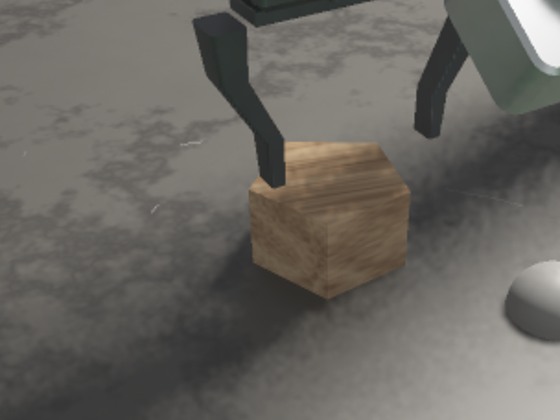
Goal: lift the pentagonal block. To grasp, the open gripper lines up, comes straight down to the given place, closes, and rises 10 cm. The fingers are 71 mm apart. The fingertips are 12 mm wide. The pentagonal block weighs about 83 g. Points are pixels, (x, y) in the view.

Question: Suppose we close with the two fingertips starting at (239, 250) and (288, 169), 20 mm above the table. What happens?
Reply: It's held firmly, and lifts cleanly.
